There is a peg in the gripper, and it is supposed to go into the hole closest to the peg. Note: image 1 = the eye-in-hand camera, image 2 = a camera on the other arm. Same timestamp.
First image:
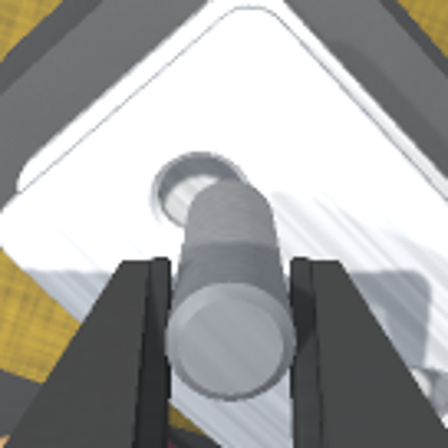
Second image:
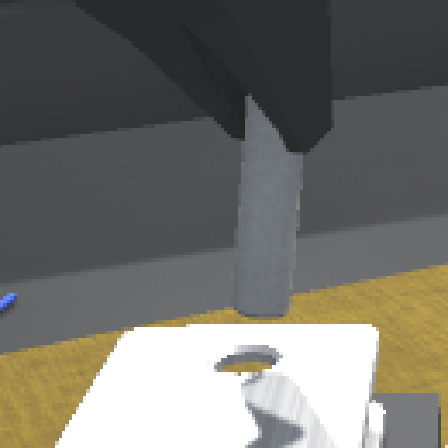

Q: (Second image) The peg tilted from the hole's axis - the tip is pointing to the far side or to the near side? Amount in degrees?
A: Near side, 7°
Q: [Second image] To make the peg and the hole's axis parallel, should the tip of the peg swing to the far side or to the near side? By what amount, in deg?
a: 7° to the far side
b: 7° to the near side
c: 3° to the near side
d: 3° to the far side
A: a
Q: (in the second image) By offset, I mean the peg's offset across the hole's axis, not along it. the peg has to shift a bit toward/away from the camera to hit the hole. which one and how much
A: away, 2.2 mm
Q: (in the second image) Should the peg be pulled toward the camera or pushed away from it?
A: pushed
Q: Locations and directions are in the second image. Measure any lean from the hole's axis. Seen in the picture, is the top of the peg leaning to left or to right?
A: right
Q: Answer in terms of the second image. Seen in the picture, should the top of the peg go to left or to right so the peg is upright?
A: left
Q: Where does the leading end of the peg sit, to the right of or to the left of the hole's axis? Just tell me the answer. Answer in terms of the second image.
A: Right
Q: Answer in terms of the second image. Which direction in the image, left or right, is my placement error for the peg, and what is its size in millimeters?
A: Right, 3.5 mm
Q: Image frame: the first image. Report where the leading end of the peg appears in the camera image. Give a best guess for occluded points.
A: [230, 219]
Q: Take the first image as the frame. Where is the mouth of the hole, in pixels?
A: [201, 199]
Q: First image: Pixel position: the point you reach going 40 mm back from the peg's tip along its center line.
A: [230, 327]
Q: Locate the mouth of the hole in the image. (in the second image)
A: [244, 358]
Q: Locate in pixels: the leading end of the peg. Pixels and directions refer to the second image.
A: [260, 313]
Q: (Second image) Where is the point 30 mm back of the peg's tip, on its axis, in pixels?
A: [273, 149]
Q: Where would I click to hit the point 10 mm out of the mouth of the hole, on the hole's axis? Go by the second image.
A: [240, 308]
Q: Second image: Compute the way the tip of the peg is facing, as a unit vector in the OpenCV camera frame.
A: [-0.08, 0.98, 0.17]
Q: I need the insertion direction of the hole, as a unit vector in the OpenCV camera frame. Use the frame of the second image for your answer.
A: [0.08, 0.95, 0.30]
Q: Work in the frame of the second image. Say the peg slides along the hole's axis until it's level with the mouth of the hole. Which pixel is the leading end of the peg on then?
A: [264, 361]
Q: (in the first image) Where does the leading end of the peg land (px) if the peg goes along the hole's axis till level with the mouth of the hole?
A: [230, 189]
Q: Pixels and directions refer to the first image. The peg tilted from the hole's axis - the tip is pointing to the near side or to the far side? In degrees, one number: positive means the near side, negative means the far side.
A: -12
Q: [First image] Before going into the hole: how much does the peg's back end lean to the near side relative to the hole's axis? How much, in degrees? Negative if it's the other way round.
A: +12
